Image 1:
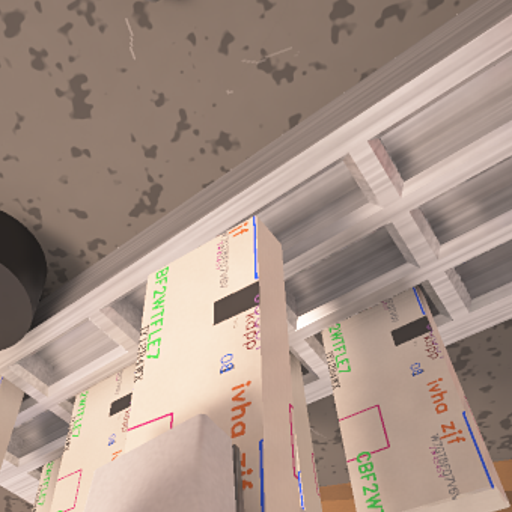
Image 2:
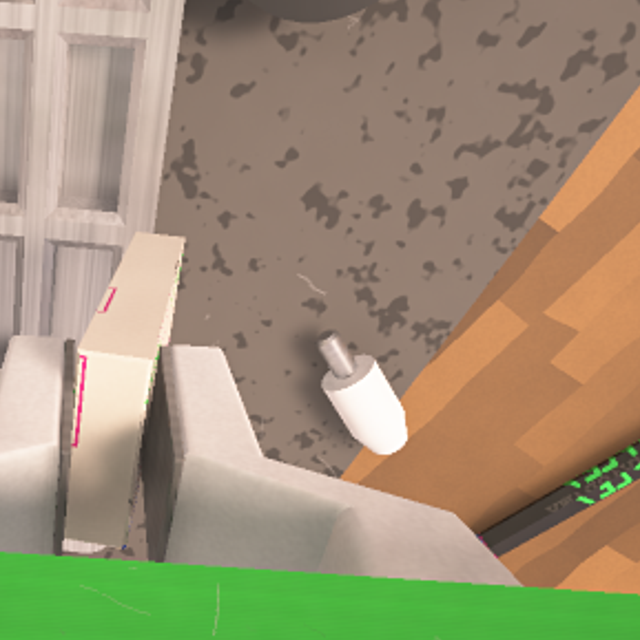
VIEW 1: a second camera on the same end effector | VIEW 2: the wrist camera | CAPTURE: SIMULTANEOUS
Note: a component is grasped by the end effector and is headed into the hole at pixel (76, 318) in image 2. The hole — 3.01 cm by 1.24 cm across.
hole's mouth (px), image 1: (296, 222)
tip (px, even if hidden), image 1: (212, 259)
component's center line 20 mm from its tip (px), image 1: (209, 335)
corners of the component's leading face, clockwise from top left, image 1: (151, 274), (255, 216), (278, 242), (175, 296)
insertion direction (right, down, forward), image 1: [0.06, -0.69, 0.72]
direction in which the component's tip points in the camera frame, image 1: [0.08, -0.78, 0.62]
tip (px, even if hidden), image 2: (150, 305)
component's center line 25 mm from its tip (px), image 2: (136, 349)
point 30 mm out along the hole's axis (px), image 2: (62, 382)
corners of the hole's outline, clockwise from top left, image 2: (53, 248), (112, 254), (98, 382), (44, 377)
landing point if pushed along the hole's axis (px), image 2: (152, 268)
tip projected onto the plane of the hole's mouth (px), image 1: (212, 207)

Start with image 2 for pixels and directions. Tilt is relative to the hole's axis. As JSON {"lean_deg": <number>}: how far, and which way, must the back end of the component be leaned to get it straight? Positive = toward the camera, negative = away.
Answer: {"lean_deg": -5}

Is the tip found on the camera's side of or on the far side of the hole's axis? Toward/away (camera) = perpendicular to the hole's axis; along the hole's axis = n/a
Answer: camera's side

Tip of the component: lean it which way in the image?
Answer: Left

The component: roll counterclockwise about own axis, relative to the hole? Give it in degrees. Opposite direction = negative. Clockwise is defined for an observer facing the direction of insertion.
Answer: 0

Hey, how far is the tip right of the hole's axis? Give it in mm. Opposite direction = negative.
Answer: 14.4
